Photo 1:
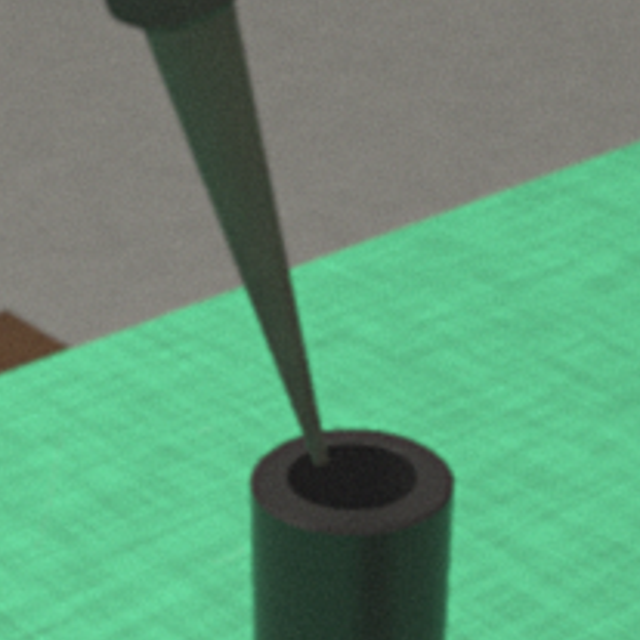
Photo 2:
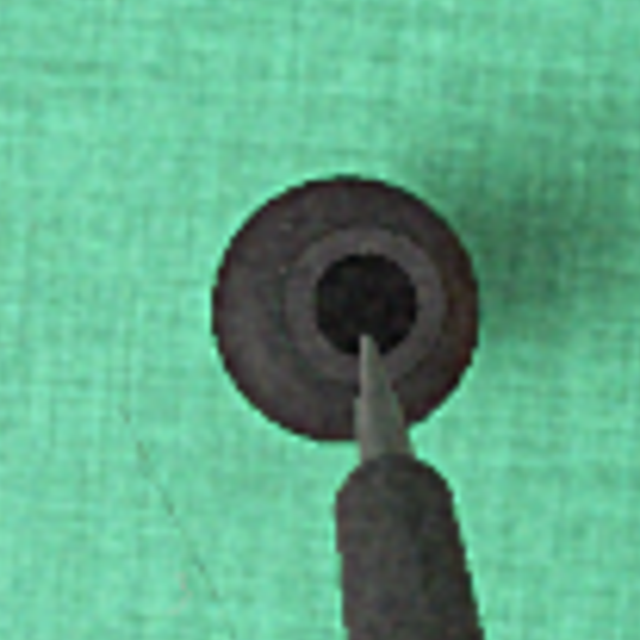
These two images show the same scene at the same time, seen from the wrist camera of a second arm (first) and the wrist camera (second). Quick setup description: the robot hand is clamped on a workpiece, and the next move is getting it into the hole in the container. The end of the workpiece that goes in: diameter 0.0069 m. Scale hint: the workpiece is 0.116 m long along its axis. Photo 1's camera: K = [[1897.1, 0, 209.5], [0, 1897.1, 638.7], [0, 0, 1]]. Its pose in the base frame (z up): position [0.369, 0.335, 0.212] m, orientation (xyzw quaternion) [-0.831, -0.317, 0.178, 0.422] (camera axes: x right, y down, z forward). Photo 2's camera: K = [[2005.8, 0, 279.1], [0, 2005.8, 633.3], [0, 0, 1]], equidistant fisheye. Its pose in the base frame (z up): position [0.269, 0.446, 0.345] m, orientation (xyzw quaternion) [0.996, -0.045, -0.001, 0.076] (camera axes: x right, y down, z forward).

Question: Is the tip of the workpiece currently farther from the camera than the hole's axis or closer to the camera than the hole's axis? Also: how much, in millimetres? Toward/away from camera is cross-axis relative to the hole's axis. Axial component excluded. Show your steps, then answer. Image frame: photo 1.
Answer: Tip at (320, 460), hole at (352, 476)
Gap along the axis ≈ 3.3 mm
Pushed straight in, it lands at (320, 493)
Its miss has a component of 17.3 px closer to the camera
Scale that way ≈ 5.92 px/mm
Offset = 17.3 / 5.92 = 2.9 mm
So: 2.9 mm closer

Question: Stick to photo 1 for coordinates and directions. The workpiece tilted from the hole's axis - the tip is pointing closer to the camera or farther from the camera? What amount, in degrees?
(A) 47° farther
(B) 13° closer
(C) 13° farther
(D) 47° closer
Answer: C
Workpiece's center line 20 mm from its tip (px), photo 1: (266, 277)
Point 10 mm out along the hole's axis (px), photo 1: (353, 374)
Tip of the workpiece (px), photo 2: (367, 341)
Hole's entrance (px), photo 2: (365, 305)
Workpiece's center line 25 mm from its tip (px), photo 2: (380, 424)
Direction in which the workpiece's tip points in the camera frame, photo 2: [-0.01, -0.45, 0.89]
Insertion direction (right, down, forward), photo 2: [0.00, -0.15, 0.99]
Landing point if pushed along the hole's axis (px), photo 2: (366, 341)
